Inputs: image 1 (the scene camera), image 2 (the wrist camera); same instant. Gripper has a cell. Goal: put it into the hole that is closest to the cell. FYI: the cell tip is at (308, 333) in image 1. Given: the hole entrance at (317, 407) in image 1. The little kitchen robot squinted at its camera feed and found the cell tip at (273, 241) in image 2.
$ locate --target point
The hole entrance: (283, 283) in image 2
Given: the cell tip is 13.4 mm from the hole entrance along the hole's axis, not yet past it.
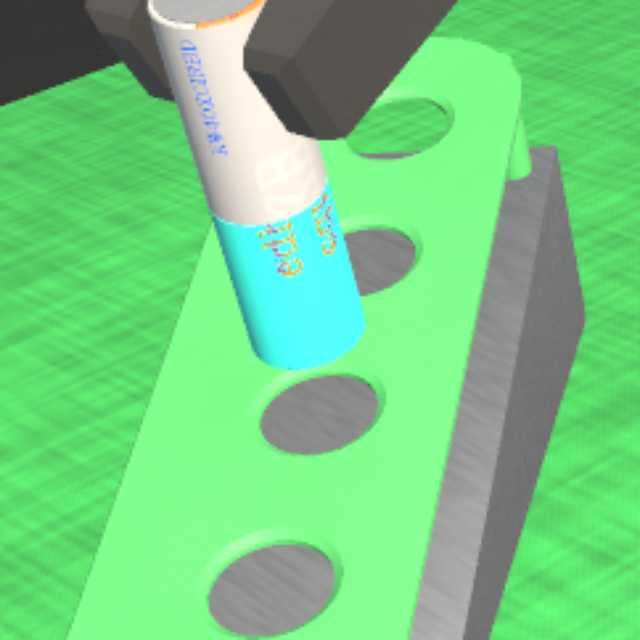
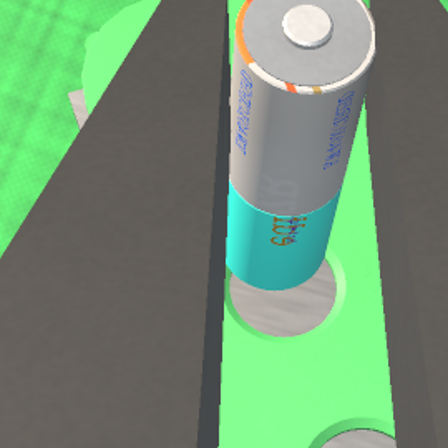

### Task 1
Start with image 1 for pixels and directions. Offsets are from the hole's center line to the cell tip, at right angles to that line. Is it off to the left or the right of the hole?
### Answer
right
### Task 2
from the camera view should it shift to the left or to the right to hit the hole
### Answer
to the left
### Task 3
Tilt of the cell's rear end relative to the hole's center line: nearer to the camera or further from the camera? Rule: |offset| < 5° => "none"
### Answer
none
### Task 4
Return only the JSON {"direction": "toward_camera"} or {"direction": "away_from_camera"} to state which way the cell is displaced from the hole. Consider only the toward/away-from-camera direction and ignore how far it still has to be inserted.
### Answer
{"direction": "toward_camera"}
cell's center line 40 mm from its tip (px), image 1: (231, 64)
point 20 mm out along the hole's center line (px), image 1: (283, 288)
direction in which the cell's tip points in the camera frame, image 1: [0.13, 0.76, 0.64]
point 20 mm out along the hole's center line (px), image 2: (292, 221)
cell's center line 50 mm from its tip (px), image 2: (307, 30)
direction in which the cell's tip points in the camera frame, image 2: [-0.07, 0.53, 0.85]
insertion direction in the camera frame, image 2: [-0.05, 0.54, 0.84]
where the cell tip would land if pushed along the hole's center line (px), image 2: (268, 282)
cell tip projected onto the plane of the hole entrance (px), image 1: (330, 411)
